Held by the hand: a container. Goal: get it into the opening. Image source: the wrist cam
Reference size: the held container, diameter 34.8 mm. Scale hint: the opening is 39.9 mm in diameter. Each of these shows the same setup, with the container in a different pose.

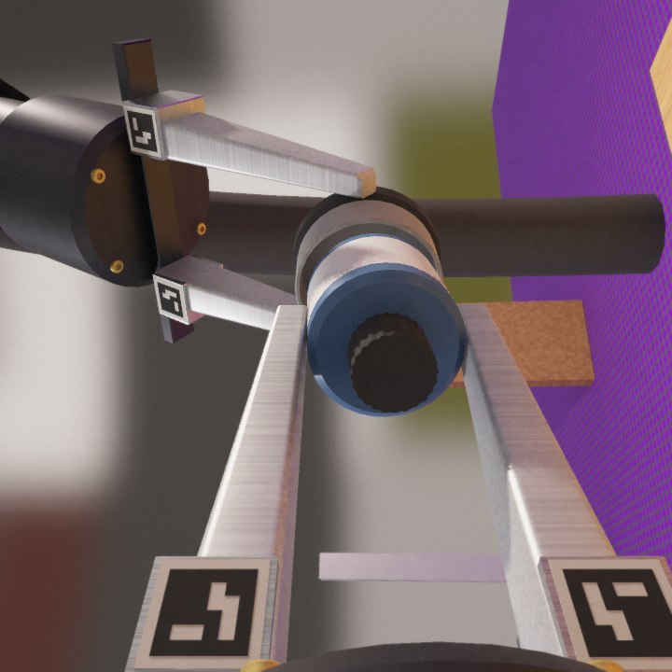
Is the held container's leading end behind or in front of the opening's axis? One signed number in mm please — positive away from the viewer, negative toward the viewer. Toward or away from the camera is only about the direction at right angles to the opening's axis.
-4.3
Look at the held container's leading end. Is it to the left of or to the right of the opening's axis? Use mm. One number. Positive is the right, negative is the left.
0.7
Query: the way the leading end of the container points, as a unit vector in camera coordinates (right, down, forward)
[-0.04, -0.38, 0.93]

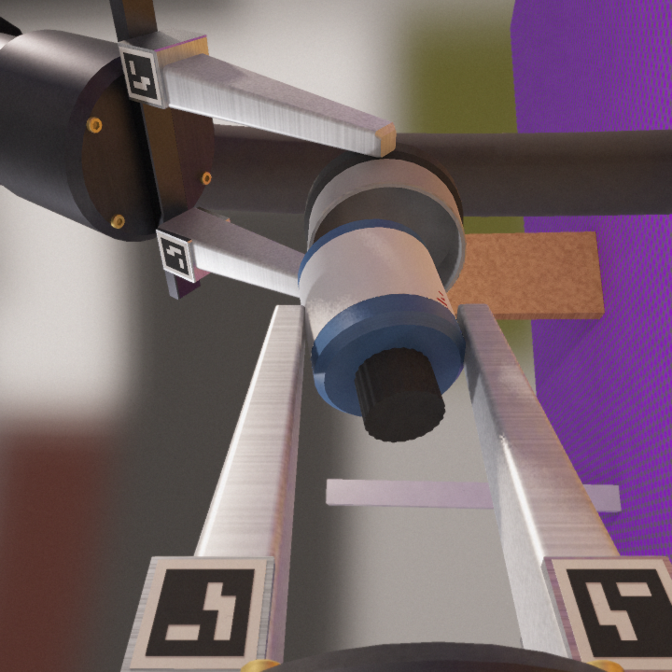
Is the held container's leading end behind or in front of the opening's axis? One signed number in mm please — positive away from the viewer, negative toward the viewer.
0.0
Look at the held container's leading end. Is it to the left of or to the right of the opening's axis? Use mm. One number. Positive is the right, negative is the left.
-6.4
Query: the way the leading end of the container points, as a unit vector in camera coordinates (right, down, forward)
[-0.15, -0.70, 0.70]
